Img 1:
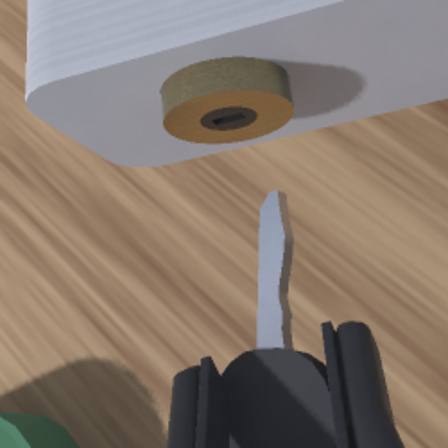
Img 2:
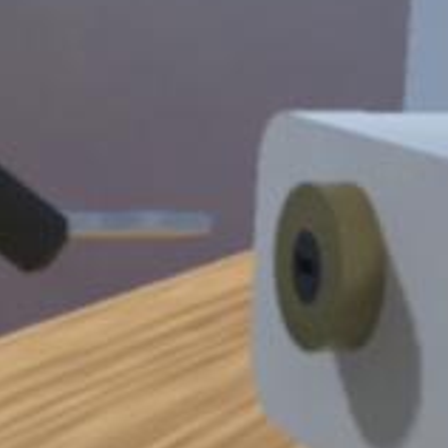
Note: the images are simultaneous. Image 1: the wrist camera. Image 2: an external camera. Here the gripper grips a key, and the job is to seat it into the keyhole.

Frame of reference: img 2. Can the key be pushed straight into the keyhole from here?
Not yet. Tilt the key's back end 9° toward the viewer, pivoting on its tip. Roll it 22° clockwise, as seen from its back end. Move the key 7.4 mm toward the bottom of the picture and 12.7 mm away from the viewer. Then push it straight in.

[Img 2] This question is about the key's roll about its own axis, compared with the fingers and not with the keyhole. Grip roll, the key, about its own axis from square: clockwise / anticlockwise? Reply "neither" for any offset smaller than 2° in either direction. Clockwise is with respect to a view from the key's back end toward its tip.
Anticlockwise
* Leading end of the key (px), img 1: [277, 192]
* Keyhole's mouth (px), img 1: [228, 118]
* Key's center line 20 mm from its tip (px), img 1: [276, 306]
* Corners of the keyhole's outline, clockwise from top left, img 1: [211, 120], [241, 112], [246, 117], [216, 125]
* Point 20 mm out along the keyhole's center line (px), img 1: [239, 210]
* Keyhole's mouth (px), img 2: [306, 267]
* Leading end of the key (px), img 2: [210, 223]
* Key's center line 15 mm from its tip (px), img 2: [110, 223]
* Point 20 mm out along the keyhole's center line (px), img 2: [191, 271]
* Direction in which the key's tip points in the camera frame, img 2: [0.97, -0.01, 0.25]
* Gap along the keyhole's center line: 21.3 mm
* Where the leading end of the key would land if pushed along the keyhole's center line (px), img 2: [337, 220]
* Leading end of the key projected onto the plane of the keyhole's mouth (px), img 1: [263, 89]
